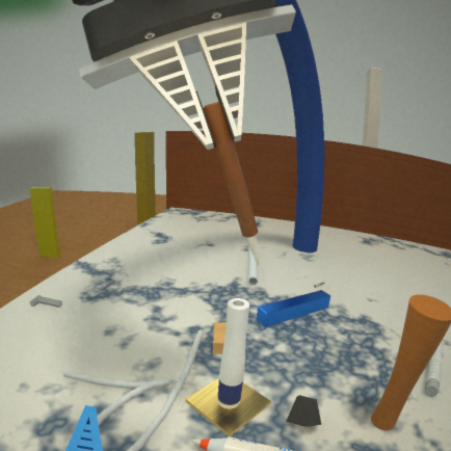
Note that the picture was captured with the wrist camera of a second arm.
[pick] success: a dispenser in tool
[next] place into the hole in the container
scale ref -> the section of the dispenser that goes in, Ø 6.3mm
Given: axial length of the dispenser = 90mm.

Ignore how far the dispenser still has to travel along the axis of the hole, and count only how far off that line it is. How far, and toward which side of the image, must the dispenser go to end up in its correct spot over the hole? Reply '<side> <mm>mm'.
left 9.6mm

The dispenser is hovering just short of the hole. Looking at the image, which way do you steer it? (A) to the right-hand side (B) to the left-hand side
B

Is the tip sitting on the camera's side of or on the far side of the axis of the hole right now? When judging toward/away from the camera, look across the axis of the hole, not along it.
Camera's side

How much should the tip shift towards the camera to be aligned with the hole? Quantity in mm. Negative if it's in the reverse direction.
-4.9

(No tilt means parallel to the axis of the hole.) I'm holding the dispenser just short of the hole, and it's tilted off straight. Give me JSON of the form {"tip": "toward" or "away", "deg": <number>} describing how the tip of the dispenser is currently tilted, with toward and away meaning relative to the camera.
{"tip": "away", "deg": 5}

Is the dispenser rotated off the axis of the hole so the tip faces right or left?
Right

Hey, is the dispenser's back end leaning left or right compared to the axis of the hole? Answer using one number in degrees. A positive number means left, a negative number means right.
+18

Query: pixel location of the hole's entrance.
(238, 303)

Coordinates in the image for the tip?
(258, 265)

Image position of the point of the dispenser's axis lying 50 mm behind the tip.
(235, 179)

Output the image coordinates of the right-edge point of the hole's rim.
(244, 303)

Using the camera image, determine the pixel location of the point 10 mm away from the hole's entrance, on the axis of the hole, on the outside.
(239, 288)

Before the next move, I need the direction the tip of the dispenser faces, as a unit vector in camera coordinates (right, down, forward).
[0.31, 0.84, 0.44]

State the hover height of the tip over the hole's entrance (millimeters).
28.0 mm

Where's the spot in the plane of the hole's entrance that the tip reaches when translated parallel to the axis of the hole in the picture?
(254, 308)
